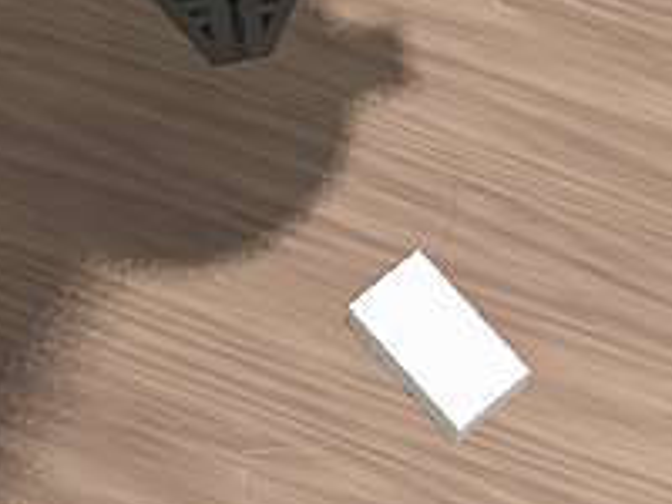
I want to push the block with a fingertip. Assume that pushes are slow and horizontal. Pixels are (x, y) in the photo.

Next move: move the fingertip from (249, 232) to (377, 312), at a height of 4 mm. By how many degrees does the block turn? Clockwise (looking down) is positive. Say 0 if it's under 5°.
0
